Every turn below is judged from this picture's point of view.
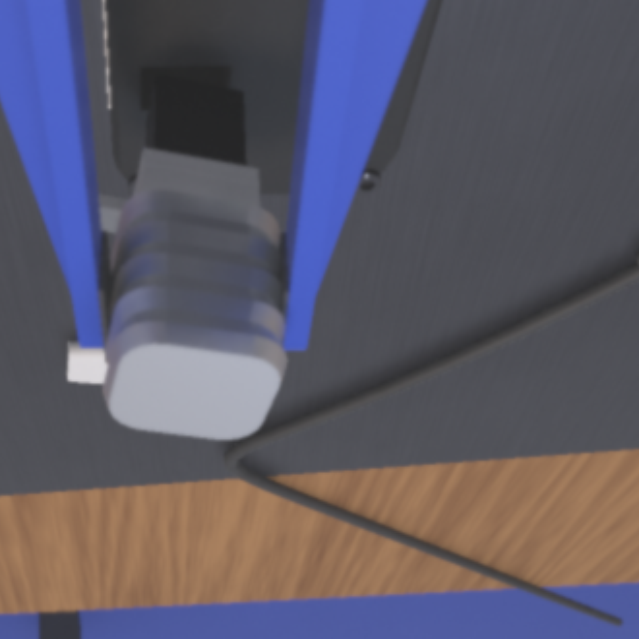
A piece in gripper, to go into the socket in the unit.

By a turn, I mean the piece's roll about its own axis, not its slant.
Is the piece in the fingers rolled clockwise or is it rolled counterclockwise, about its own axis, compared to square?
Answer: Clockwise
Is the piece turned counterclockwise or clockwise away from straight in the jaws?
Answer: Clockwise
